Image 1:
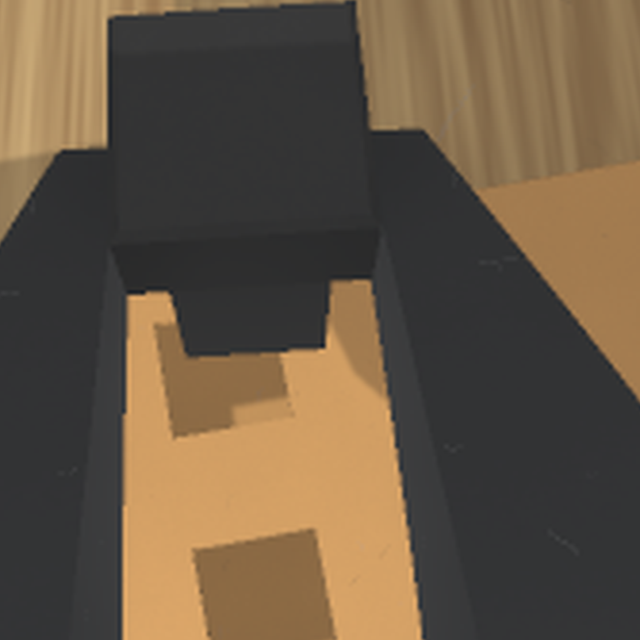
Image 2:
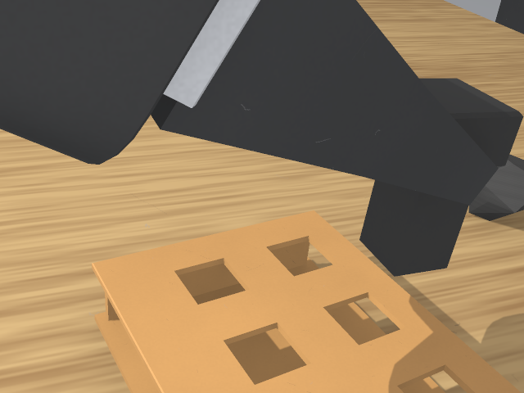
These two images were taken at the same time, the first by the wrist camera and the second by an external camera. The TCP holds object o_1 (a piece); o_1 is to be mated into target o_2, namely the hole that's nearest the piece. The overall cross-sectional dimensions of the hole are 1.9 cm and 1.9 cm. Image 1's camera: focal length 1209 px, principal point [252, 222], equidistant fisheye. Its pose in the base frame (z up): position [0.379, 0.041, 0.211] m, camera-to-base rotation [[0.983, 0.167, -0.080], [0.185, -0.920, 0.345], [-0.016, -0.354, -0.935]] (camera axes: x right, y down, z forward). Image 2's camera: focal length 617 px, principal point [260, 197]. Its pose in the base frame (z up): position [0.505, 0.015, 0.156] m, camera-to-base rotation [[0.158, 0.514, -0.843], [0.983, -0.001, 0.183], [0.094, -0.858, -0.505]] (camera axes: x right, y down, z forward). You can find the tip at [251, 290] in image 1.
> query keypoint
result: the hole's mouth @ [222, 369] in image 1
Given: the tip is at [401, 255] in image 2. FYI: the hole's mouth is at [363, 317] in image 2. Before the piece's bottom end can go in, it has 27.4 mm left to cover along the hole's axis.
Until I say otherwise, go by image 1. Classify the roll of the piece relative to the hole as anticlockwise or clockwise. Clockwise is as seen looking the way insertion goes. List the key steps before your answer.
Across its tip, its midline runs from [188, 294] to [315, 286]
Matched to the hole, that would run from [189, 301] to [314, 279]
So it's rolled about 7° clockwise
Answer: Clockwise

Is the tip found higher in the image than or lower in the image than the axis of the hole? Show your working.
Tip at [251, 290], hole at [222, 369]
Gap along the axis ≈ 27.4 mm
Pushed straight in, it lands at [254, 342]
Its miss has a component of 27.0 px toward the top of the picture
Scale that way ≈ 6.14 px/mm
Offset = 27.0 / 6.14 = 4.4 mm
Answer: Higher

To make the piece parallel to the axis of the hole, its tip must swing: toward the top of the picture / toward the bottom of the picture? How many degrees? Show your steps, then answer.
Tip at [251, 290]
50 mm back along its center line: [237, 111]
If it were straight, that would be at [243, 136]
The difference has a component of 24.7 px toward the top of the picture
At about 9.18 px/mm, that's 24.7 / 9.18 = 2.7 mm
Its top leans asin(2.7 / 50) = 3° that way, so its tip points toward the bottom of the picture
Answer: Up, 3 deg

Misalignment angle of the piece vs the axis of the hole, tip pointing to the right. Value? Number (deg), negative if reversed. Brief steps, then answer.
Tip at [251, 290]
50 mm back along its center line: [237, 111]
If it were straight, that would be at [243, 136]
The difference has a component of 5.4 px to the left
At about 10.17 px/mm, that's 5.4 / 10.17 = 0.5 mm
Its top leans asin(0.5 / 50) = 1° that way, so its tip points to the right
Answer: 1
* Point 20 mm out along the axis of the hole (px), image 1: [216, 336]
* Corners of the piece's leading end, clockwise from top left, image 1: [186, 236], [310, 228], [320, 346], [191, 354]
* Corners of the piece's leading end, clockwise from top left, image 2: [361, 242], [408, 236], [443, 268], [394, 276]
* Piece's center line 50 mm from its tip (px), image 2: [450, 94]
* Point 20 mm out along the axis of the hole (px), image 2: [375, 267]
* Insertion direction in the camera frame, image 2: [-0.09, 0.86, 0.51]
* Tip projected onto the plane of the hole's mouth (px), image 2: [383, 325]
